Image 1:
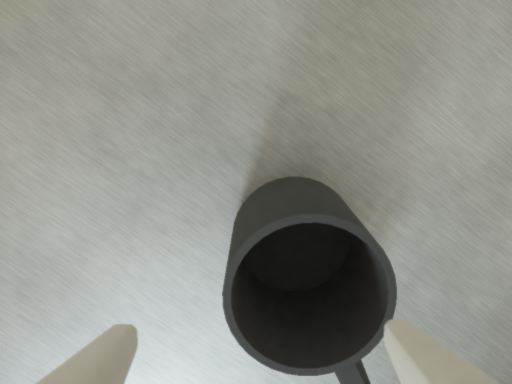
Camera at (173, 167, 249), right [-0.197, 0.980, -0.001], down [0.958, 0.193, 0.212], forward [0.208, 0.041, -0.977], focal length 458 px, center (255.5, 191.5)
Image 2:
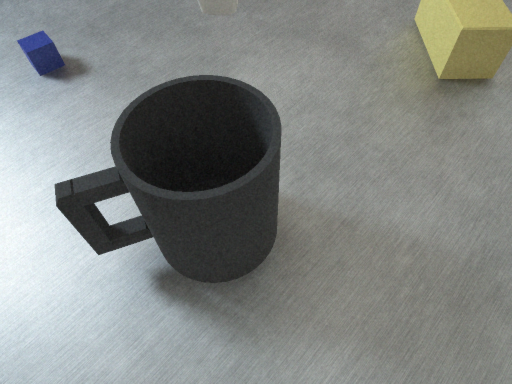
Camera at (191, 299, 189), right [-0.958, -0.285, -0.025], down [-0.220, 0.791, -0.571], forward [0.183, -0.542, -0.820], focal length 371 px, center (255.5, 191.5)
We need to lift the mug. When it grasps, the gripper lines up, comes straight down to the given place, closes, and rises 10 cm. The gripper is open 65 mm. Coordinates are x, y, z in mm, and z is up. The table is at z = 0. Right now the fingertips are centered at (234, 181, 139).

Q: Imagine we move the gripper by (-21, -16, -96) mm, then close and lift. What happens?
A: A finger hits the mug on the way in.
